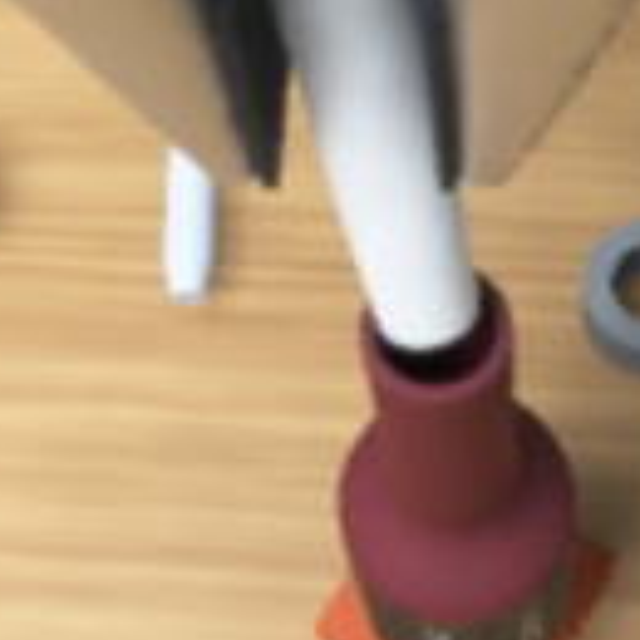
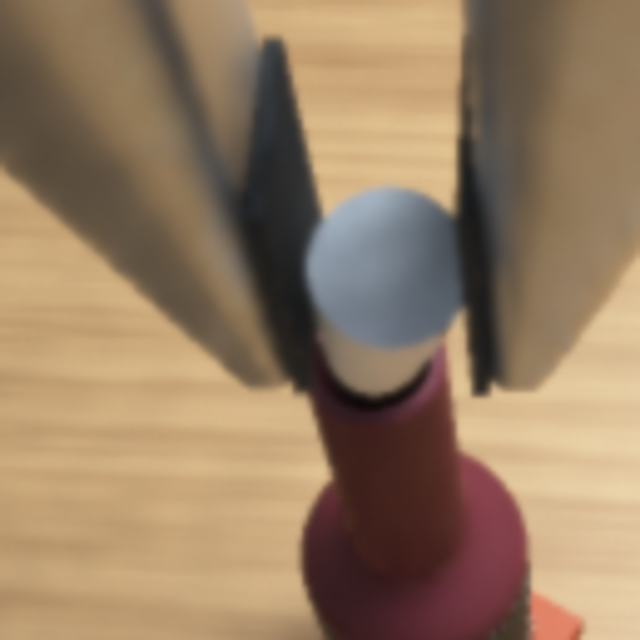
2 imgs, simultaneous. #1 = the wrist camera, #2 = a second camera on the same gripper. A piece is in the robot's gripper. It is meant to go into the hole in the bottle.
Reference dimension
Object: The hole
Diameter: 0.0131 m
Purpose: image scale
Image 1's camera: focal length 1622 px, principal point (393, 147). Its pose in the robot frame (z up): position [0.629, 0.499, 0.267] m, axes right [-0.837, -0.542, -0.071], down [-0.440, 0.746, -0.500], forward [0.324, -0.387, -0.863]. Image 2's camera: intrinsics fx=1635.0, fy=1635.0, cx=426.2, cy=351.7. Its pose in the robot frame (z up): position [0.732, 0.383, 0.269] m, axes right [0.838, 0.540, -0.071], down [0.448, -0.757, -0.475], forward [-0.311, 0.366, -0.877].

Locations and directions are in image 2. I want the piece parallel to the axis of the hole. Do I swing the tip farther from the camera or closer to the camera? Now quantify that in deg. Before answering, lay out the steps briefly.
If it were straight, the piece would be seen about 29° from end-on
It's seen about 8° from end-on
Its rear end leans 29 - 8 = 21° closer to the camera, so its tip points farther from the camera
Final answer: Closer, 21°
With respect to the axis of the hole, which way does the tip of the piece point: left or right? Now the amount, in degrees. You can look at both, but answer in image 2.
Left, 3°
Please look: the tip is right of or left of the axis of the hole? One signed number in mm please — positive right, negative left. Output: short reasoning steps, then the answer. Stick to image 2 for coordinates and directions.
Tip at (375, 345), hole at (373, 358)
Gap along the axis ≈ 3.7 mm
Pushed straight in, it lands at (378, 361)
Its miss has a component of 4.4 px right
Scale that way ≈ 9.11 px/mm
Offset = 4.4 / 9.11 = 0.5 mm
Final answer: 0.5
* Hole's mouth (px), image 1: (435, 327)
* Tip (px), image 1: (428, 309)
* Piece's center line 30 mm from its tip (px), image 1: (369, 77)
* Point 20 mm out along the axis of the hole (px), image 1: (425, 241)
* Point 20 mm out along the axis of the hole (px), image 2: (353, 263)
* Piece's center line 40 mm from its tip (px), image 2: (388, 278)
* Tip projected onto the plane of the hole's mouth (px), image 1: (430, 323)
